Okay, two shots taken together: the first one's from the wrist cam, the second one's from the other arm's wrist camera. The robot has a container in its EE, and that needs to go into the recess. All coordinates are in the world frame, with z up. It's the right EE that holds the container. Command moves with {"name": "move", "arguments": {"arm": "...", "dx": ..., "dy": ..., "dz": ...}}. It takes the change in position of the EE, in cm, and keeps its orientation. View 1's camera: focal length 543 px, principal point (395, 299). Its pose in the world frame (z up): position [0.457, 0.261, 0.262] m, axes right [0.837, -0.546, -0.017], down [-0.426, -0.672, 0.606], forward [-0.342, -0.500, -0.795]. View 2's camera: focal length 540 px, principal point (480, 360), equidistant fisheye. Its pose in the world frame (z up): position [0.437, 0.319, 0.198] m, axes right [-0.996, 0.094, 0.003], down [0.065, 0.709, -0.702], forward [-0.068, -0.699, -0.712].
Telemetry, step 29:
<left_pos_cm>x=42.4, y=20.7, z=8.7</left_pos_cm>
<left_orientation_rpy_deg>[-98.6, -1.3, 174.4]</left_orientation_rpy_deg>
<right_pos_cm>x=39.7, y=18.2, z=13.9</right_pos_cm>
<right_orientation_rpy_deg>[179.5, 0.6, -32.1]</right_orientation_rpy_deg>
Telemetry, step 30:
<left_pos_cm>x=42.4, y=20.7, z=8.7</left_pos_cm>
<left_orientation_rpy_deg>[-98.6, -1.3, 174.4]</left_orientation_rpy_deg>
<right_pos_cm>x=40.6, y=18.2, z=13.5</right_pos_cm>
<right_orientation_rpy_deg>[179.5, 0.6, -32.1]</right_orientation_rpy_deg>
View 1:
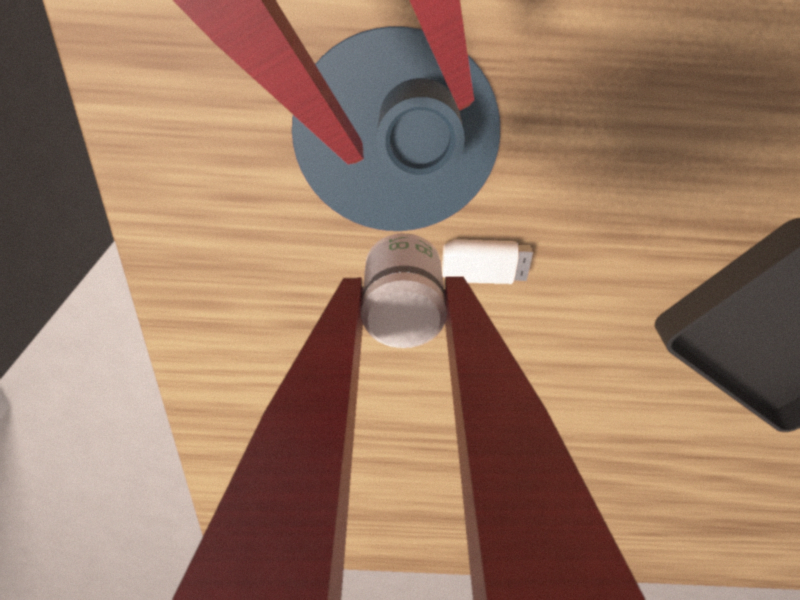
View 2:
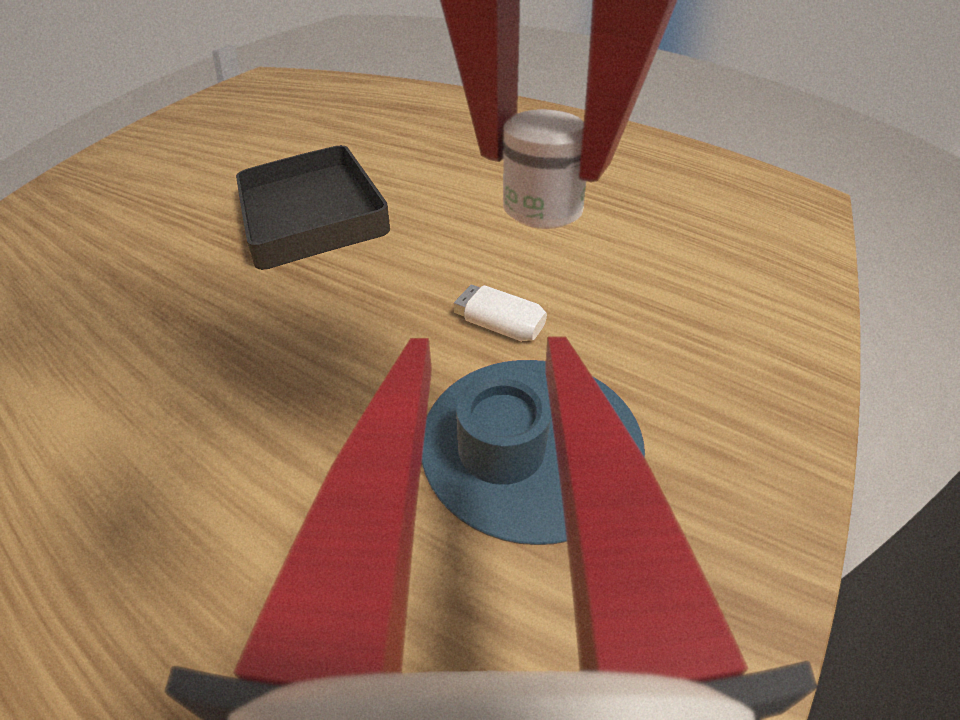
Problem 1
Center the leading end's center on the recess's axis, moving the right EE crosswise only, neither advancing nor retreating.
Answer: {"name": "move", "arguments": {"arm": "right", "dx": 0.9, "dy": 0.0, "dz": 0.0}}

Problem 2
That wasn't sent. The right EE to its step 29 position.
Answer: {"name": "move", "arguments": {"arm": "right", "dx": -0.9, "dy": 0.0, "dz": 0.4}}

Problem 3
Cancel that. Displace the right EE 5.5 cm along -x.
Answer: {"name": "move", "arguments": {"arm": "right", "dx": -5.5, "dy": 0.0, "dz": 0.0}}

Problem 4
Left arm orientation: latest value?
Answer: [-98.6, -1.3, 174.4]
